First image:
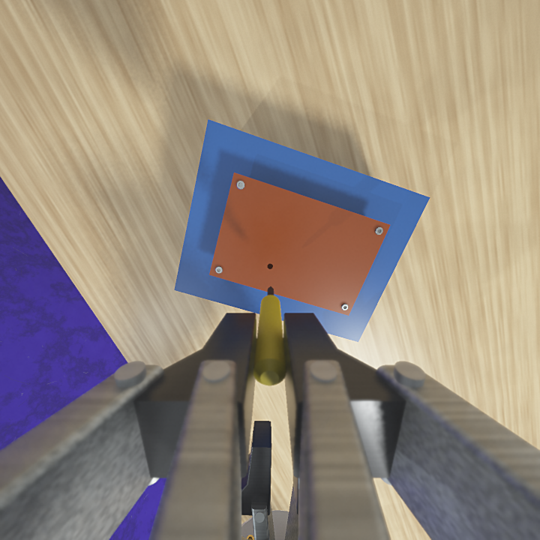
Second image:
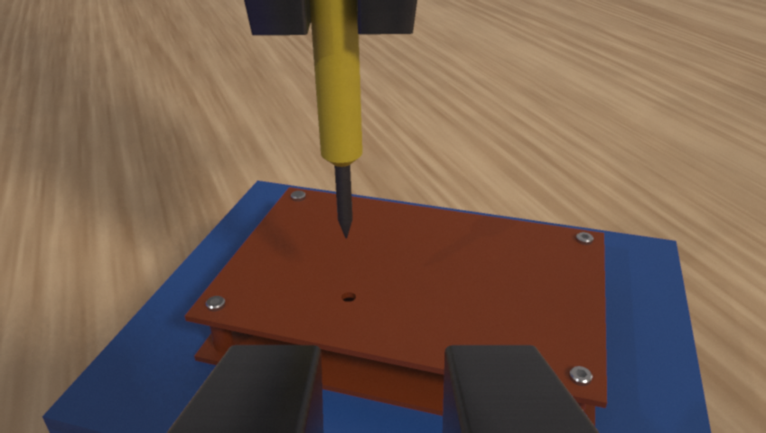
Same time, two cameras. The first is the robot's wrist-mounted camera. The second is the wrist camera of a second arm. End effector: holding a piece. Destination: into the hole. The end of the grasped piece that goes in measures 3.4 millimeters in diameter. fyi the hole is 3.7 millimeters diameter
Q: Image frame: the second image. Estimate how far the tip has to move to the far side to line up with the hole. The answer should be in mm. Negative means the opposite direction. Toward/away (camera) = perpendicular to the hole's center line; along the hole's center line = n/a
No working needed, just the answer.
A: 5.6
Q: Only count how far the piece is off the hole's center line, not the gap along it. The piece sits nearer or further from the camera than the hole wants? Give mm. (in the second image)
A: Nearer, 5.6 mm.
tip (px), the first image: (270, 286)
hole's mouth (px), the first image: (270, 266)
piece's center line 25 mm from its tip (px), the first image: (270, 307)
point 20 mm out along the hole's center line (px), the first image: (270, 275)
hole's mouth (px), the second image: (348, 297)
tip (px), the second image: (346, 237)
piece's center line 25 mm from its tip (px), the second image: (340, 137)
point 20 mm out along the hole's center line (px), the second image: (345, 231)
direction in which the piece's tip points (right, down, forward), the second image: [0.01, 0.83, 0.55]
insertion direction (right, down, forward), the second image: [0.01, 0.84, 0.55]
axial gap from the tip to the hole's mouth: 22.2 mm
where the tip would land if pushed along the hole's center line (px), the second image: (349, 311)
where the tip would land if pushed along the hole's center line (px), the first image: (270, 274)
